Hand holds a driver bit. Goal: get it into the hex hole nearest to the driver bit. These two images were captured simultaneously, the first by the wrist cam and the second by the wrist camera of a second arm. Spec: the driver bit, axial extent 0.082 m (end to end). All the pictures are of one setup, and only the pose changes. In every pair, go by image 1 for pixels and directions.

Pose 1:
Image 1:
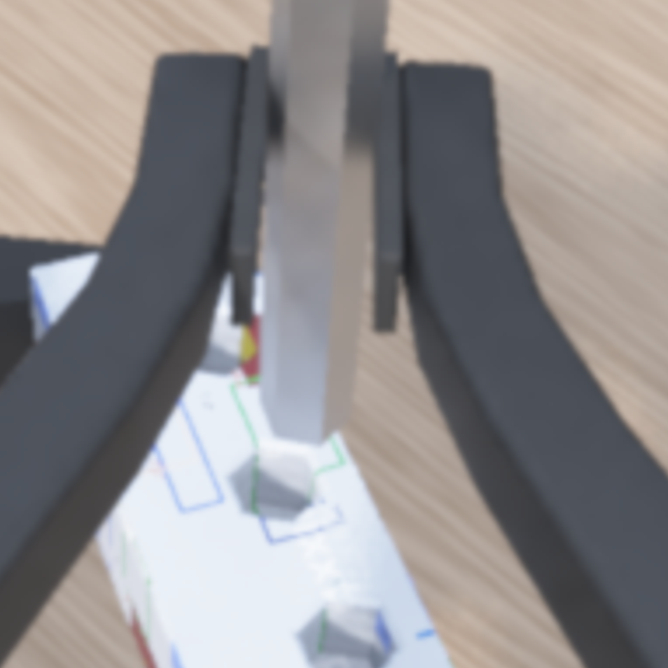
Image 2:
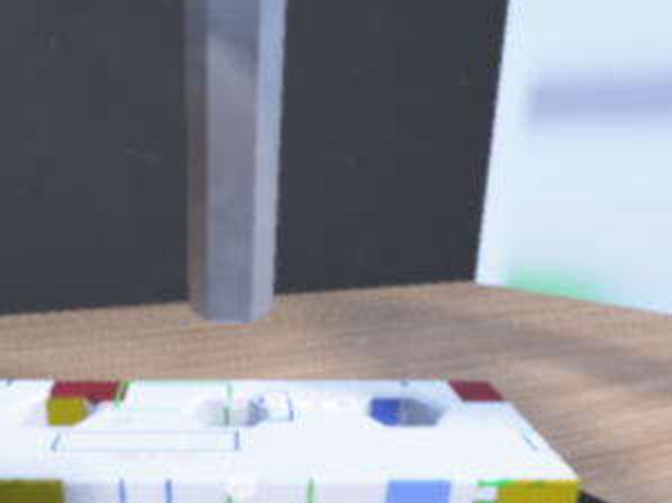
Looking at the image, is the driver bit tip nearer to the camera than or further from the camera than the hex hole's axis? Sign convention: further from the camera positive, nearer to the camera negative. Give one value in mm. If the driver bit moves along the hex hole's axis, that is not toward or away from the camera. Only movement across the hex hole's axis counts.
+1.0

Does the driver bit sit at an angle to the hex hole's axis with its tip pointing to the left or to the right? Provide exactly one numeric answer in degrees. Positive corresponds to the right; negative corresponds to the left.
+2

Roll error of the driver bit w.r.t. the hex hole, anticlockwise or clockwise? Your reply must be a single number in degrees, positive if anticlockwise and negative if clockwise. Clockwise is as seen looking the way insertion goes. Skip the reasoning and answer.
-2

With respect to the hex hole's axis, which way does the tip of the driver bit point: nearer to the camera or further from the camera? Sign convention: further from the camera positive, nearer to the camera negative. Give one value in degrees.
+1

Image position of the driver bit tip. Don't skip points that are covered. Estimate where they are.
[305, 414]

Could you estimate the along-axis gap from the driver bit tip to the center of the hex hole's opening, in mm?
10.7 mm

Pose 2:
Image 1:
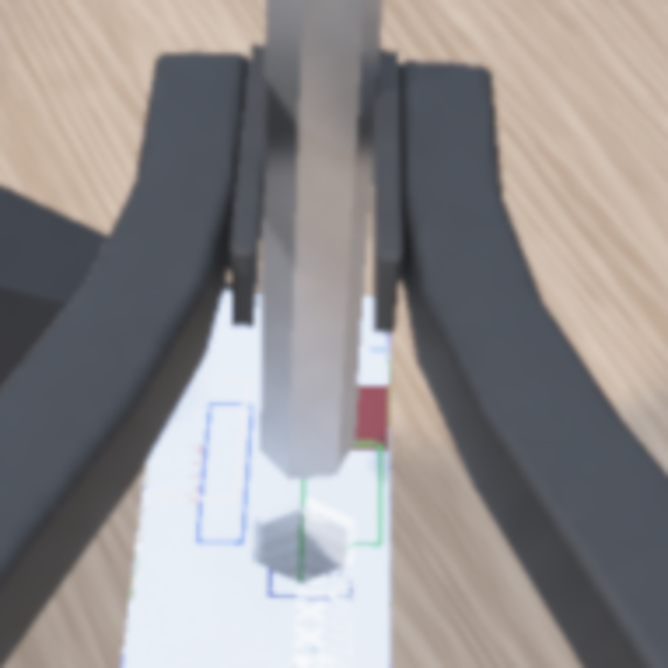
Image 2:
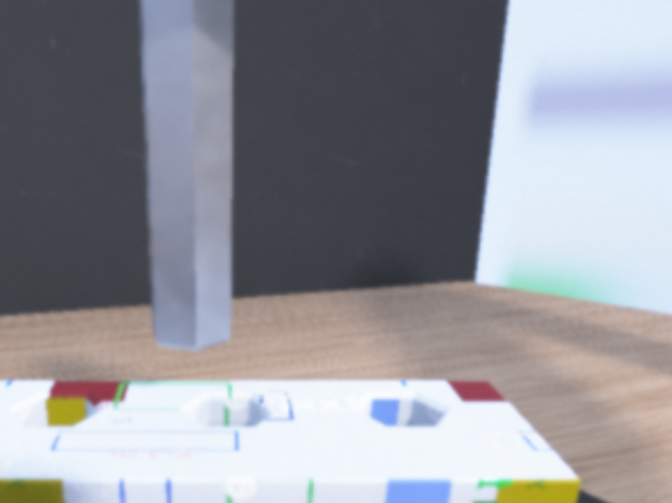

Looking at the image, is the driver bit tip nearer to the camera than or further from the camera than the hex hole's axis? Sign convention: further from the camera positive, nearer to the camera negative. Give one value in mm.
+4.4

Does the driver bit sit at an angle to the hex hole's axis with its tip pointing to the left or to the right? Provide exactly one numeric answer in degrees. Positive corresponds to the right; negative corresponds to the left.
0

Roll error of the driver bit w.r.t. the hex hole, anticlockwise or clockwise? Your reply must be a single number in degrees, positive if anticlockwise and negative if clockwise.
-20

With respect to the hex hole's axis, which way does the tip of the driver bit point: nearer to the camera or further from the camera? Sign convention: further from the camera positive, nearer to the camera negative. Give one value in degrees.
0

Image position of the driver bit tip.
[306, 451]

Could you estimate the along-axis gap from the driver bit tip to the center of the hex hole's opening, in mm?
8.5 mm
